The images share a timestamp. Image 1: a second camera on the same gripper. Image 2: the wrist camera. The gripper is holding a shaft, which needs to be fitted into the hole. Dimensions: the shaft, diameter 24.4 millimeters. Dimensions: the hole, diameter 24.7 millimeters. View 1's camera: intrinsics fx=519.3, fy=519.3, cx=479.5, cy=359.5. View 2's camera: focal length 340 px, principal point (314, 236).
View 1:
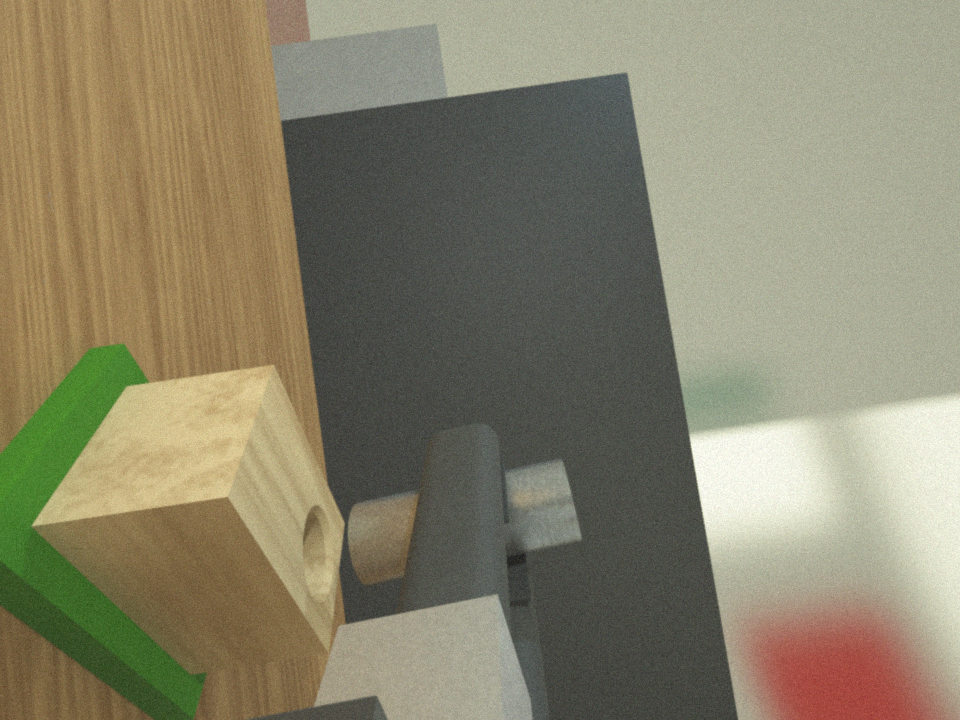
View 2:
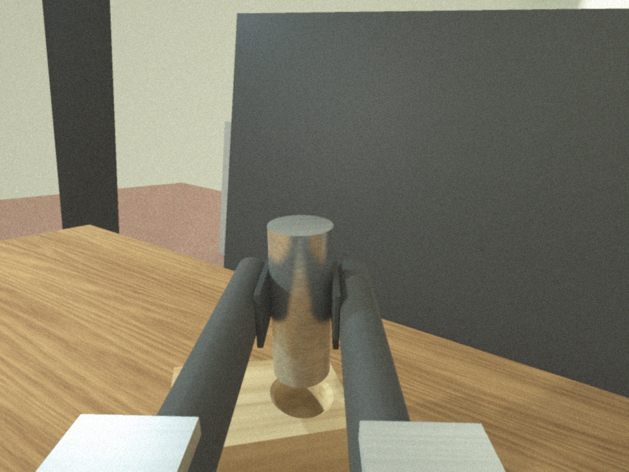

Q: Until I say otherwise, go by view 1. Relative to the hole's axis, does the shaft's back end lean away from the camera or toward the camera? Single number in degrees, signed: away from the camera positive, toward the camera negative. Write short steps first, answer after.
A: If it were straight, the shaft would be seen about 76° from end-on
It's seen about 69° from end-on
Its back end leans 76 - 69 = 7° toward the camera, so its tip points away from the camera
=> -7

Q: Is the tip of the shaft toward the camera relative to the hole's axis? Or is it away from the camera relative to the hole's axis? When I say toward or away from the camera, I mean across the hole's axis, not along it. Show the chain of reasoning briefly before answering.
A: View 1: tip at (364, 543), hole at (319, 552)
View 2: tip at (301, 366), hole at (301, 392)
Let g be the gap along the axis, d the offset away from view 1's camera, and s the offset downward in view 1
s ≈ -0.7 mm
In view 1 it looks 13.3 mm out along the axis: 0.95 g + 0.31 d = 13.3
In view 2 it looks -1.7 mm across the axis (right is positive): 0.57 d + 0.82 s = -1.7
Solving: g = 14.6 mm, d = -2.0 mm
=> Toward

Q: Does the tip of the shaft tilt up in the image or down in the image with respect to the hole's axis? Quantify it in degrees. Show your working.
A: Tip at (364, 543)
50 mm back along its center line: (522, 509)
If it were straight, that would be at (524, 518)
The difference has a component of 9.1 px up in the image
At about 3.43 px/mm, that's 9.1 / 3.43 = 2.7 mm
Its back end leans asin(2.7 / 50) = 3° that way, so its tip points down in the image
=> Down, 3°

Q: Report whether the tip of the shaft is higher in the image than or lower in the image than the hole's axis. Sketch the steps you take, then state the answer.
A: Tip at (364, 543), hole at (319, 552)
Gap along the axis ≈ 14.6 mm
Pushed straight in, it lands at (317, 550)
Its miss has a component of 2.5 px up in the image
Scale that way ≈ 3.41 px/mm
Offset = 2.5 / 3.41 = 0.7 mm
=> Higher
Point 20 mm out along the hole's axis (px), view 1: (383, 542)
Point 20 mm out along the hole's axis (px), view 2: (307, 354)
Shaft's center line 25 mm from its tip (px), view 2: (301, 317)
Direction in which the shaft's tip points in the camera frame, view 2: [-0.01, 0.94, 0.35]
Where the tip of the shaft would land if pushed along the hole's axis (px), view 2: (298, 394)

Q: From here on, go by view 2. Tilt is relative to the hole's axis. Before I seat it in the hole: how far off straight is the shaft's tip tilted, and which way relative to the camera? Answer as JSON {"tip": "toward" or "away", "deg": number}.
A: {"tip": "away", "deg": 4}

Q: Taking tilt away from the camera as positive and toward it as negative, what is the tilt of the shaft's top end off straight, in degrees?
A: -4°
